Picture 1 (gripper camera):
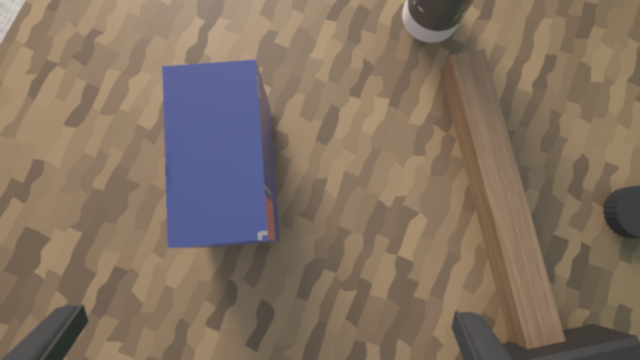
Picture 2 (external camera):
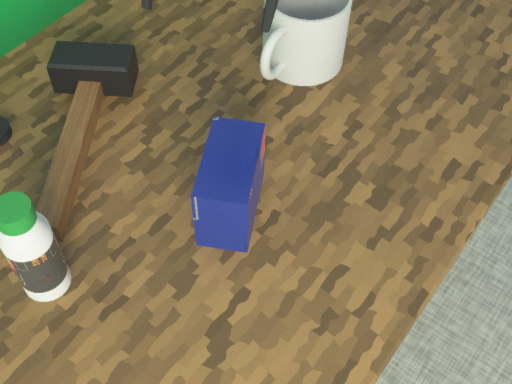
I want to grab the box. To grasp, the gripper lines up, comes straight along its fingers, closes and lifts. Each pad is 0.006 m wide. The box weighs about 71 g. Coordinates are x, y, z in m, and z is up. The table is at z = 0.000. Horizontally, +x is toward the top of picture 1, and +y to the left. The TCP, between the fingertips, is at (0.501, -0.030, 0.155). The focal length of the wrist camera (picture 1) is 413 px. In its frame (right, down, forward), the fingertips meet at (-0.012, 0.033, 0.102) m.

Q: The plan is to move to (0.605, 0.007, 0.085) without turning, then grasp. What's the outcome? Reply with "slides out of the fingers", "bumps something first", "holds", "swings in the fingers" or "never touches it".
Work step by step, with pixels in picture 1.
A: Open fingertips: (109, 50) and (308, 55)
Their height above the table: 0.085 m
Way in: clear.
Between the pads: nothing. They close 0.021 m to the side of it.
Answer: never touches it
